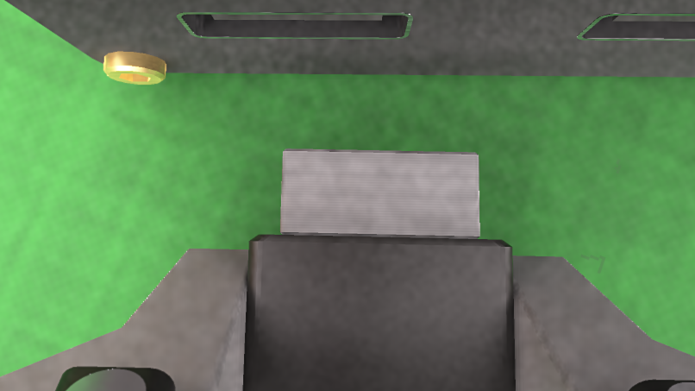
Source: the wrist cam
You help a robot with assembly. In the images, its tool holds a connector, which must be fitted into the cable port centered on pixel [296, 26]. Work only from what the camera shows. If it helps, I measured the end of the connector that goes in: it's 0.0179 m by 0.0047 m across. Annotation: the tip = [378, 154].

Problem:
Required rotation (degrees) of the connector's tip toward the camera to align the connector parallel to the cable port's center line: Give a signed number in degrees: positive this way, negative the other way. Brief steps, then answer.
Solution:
Tip at [378, 154]
20 mm back along its center line: [376, 374]
If it were straight, that would be at [376, 373]
The difference has a component of 0.9 px toward the camera
At about 2.92 px/mm, that's 0.9 / 2.92 = 0.3 mm
Its rear end leans asin(0.3 / 20) = 1° that way, so its tip points away from the camera
Answer: 1
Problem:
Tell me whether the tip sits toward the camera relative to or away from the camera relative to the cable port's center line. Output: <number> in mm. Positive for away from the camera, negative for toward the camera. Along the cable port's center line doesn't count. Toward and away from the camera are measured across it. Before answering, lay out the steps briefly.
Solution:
Tip at [378, 154], cable port at [296, 26]
Gap along the axis ≈ 9.6 mm
Pushed straight in, it lands at [380, 55]
Its miss has a component of 28.0 px away from the camera
Scale that way ≈ 3.81 px/mm
Offset = 28.0 / 3.81 = 7.3 mm
Answer: 7.3
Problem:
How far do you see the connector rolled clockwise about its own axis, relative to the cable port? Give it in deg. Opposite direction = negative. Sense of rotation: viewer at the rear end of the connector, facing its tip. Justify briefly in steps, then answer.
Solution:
Across its tip, its midline runs from [284, 152] to [473, 155]
Matched to the cable port, that would run from [285, 152] to [474, 155]
So it's rolled about 2° clockwise
Answer: 2
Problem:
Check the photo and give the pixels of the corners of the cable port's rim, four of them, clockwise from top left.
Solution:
[178, 13], [409, 14], [403, 37], [196, 36]
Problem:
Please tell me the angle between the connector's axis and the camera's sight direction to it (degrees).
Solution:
81 deg
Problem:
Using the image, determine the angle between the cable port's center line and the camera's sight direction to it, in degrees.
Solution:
69 deg
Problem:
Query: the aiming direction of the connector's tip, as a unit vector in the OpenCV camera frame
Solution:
[0.02, -0.99, 0.13]
